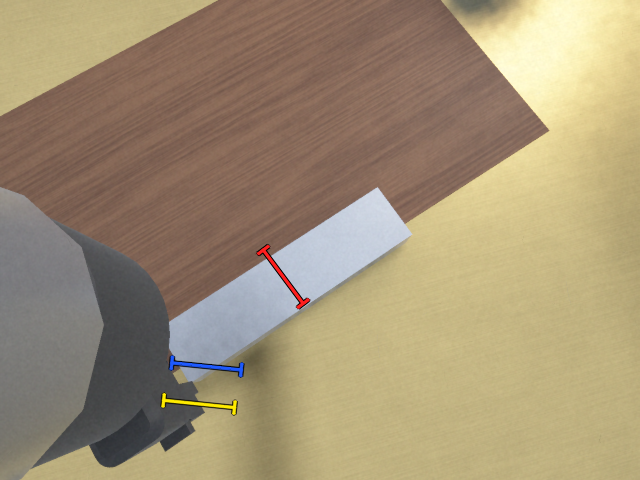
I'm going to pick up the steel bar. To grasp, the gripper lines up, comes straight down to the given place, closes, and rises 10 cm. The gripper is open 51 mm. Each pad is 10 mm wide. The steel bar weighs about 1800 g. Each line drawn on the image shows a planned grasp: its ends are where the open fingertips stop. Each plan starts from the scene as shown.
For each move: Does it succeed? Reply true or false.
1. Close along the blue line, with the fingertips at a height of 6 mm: false
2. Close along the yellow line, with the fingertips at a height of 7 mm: false
